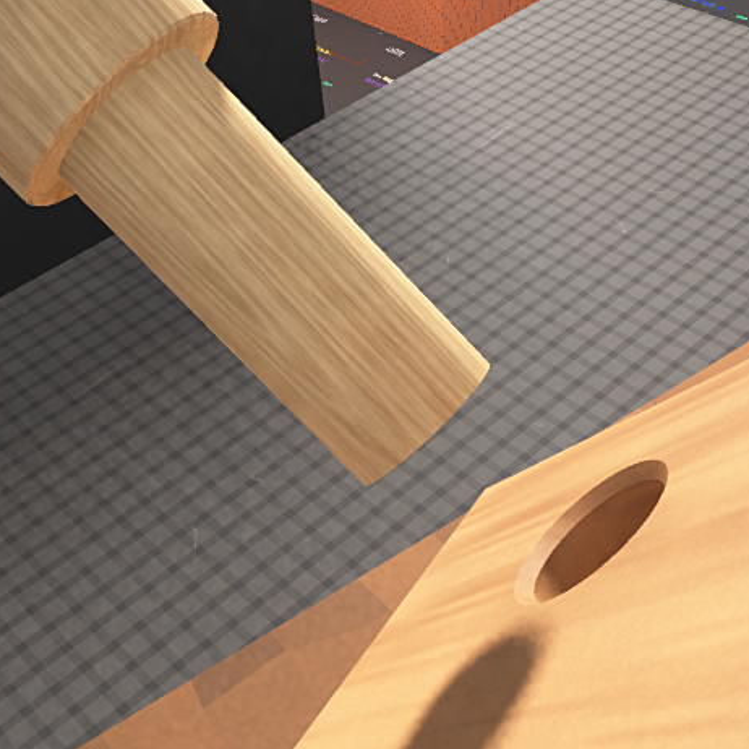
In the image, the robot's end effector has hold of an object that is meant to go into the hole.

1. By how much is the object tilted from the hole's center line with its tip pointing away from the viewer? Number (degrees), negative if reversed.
-1

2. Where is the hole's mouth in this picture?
(588, 530)

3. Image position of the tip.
(425, 424)

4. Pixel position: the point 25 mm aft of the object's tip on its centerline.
(298, 292)

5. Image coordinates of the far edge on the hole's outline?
(569, 513)

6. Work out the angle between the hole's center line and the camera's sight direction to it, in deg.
71°

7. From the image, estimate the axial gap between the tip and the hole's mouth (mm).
27.1 mm

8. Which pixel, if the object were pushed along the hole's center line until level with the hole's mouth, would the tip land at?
(557, 560)

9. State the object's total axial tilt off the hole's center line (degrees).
1°
